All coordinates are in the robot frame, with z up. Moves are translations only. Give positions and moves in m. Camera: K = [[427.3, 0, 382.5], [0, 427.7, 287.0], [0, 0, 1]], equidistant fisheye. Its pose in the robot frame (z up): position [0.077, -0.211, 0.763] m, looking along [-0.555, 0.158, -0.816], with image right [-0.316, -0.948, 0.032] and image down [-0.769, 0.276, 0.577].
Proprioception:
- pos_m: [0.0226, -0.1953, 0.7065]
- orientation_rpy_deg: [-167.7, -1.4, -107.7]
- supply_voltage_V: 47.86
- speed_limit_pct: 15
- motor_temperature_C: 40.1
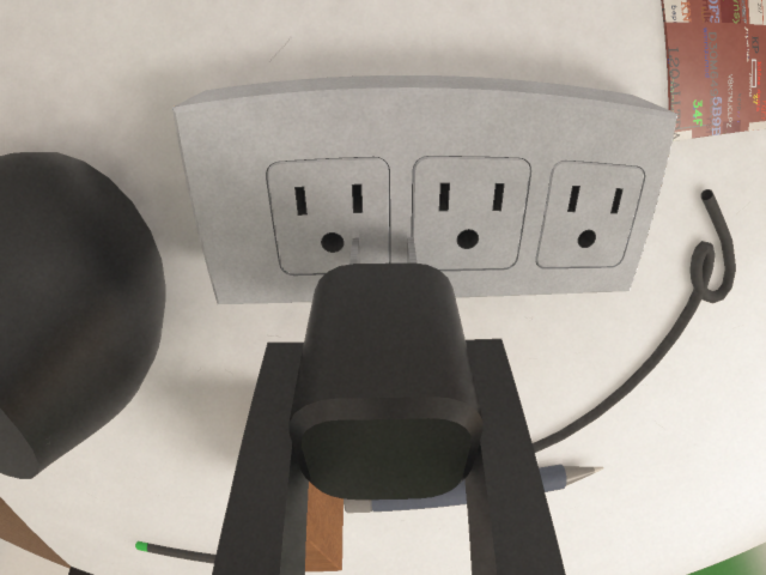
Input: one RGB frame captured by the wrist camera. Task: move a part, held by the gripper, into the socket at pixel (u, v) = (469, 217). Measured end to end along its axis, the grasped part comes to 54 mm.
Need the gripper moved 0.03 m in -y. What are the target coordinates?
[0.0226, -0.2253, 0.7065]
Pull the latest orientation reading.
[-167.7, -1.4, -107.7]
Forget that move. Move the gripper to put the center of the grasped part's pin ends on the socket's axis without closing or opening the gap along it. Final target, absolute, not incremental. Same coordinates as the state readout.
[0.0287, -0.2185, 0.7065]
